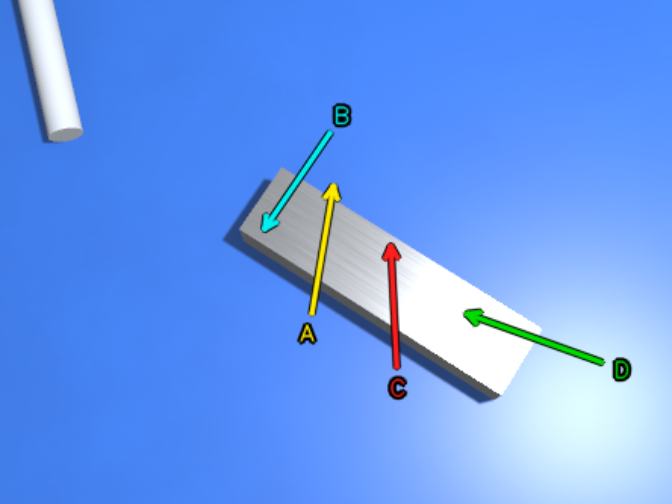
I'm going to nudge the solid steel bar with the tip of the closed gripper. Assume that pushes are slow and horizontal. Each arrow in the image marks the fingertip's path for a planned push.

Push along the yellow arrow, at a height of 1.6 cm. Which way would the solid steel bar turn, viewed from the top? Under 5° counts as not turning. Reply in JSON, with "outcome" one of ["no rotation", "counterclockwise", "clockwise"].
{"outcome": "clockwise"}
